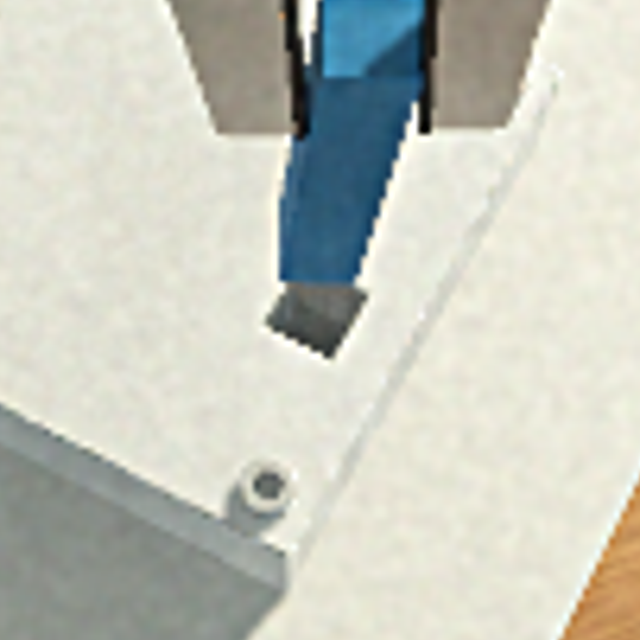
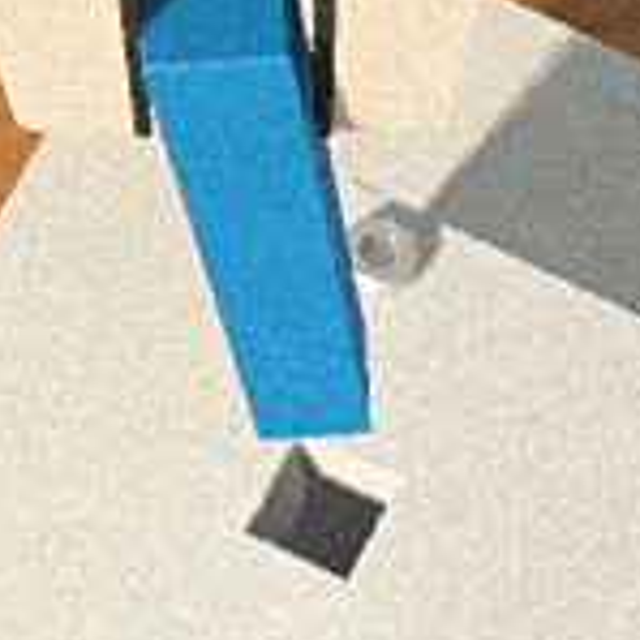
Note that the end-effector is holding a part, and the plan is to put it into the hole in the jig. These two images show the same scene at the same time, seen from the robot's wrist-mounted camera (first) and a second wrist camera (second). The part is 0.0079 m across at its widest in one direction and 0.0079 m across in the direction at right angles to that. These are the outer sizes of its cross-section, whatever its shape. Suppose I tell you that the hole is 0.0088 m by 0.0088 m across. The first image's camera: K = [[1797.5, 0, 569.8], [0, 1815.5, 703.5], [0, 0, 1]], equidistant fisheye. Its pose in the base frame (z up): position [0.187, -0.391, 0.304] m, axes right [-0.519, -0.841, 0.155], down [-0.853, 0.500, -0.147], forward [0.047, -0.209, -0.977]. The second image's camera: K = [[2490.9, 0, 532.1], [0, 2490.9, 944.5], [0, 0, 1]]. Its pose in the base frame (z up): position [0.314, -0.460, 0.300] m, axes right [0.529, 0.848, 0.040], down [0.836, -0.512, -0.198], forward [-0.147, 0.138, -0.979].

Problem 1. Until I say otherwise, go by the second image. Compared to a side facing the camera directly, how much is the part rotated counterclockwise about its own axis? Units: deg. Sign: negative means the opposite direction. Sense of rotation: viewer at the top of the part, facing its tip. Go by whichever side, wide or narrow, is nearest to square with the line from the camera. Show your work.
Across its tip, its midline runs from (257, 391) to (369, 383)
Square to the camera, that would run from (259, 400) to (367, 373)
So it's rolled about 11° clockwise
Final answer: -11
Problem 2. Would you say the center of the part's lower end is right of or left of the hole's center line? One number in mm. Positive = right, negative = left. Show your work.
Tip at (313, 387), hole at (322, 506)
Gap along the axis ≈ 20.2 mm
Pushed straight in, it lands at (325, 494)
Its miss has a component of 4.1 px right
Scale that way ≈ 12.83 px/mm
Offset = 4.1 / 12.83 = 0.3 mm
Final answer: +0.3
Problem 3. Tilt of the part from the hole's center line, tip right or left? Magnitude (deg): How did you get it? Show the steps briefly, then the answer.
Tip at (313, 387)
30 mm back along its center line: (254, 159)
If it were straight, that would be at (289, 173)
The difference has a component of 33.3 px left
At about 17.15 px/mm, that's 33.3 / 17.15 = 1.9 mm
Its top leans asin(1.9 / 30) = 4° that way, so its tip points right
Final answer: Right, 4 degrees
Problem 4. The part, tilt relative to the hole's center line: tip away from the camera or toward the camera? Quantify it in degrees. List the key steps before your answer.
If it were straight, the part would be seen about 24° from end-on
It's seen about 27° from end-on
Its top leans 27 - 24 = 3° away from the camera, so its tip points toward the camera
Final answer: Toward, 3 degrees
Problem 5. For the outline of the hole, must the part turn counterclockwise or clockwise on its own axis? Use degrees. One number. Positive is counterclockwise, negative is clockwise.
-29
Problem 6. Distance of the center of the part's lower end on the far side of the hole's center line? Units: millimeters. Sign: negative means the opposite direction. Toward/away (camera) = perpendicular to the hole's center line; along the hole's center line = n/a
+1.0
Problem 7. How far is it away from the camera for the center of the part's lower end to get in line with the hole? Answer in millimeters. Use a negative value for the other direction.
-1.0
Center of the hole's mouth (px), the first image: (315, 309)
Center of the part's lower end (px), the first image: (316, 247)
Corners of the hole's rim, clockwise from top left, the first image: (299, 259), (368, 294), (331, 360), (261, 325)
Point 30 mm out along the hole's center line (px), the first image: (321, 197)
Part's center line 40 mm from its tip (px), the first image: (362, 69)
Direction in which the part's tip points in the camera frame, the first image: [-0.22, 0.12, 0.97]
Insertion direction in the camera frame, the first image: [-0.15, 0.15, 0.98]
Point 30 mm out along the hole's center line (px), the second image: (303, 339)
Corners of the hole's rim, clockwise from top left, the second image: (297, 435), (398, 483), (347, 579), (246, 530)
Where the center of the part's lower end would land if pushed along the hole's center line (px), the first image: (312, 318)
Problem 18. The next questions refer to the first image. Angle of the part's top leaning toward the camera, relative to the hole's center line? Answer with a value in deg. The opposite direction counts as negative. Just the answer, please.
+2
